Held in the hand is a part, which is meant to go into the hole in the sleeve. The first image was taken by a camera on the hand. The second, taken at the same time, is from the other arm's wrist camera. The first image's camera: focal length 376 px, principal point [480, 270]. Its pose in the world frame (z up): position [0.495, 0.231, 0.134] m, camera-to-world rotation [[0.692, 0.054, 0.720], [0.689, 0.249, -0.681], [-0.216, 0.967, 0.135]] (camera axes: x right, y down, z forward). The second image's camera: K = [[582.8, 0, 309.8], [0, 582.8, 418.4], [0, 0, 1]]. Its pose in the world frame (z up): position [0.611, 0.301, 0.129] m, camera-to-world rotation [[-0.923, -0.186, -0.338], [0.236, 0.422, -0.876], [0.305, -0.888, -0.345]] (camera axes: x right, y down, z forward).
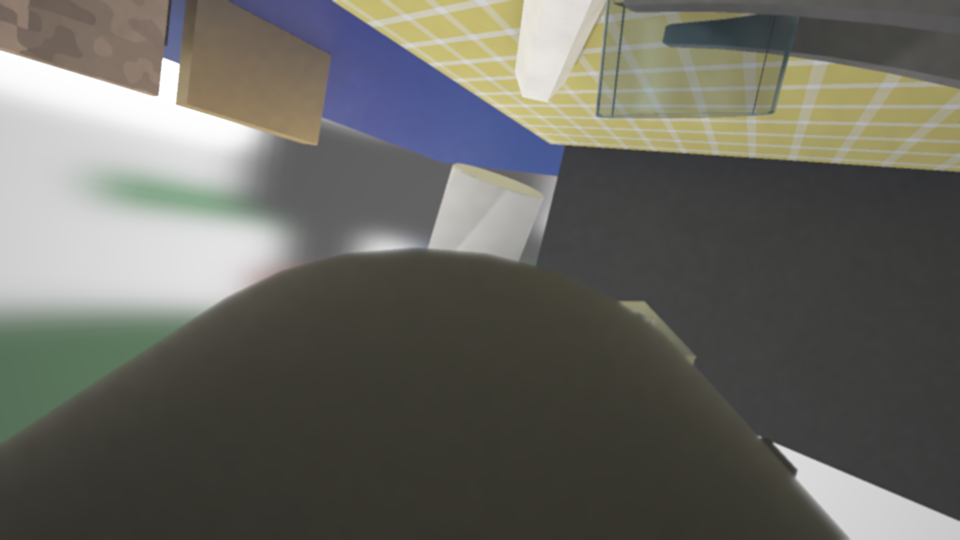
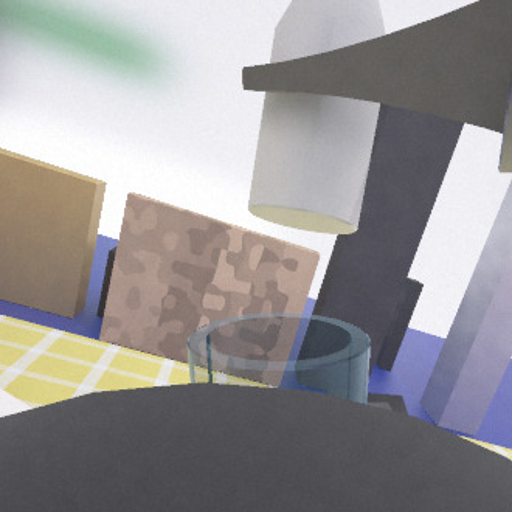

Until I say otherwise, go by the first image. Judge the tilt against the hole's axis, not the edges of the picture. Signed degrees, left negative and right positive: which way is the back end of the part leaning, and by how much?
-18°
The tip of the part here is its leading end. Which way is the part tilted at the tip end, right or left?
Right
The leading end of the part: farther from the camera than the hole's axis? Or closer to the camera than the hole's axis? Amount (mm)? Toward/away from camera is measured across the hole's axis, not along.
farther, 10 mm
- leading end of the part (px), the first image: [499, 179]
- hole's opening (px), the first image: [677, 116]
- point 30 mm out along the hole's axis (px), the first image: [655, 247]
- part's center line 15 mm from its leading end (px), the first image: [482, 228]
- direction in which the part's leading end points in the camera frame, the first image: [0.32, -0.88, -0.34]
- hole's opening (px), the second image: [279, 336]
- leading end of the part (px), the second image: [302, 221]
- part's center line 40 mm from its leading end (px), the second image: [331, 45]
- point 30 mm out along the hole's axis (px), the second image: [277, 164]
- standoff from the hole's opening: 16 mm
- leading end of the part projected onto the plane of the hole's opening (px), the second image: [301, 286]
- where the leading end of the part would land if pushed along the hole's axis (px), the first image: [500, 119]
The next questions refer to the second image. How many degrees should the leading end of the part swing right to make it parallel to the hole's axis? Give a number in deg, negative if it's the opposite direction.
10
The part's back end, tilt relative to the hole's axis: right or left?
right
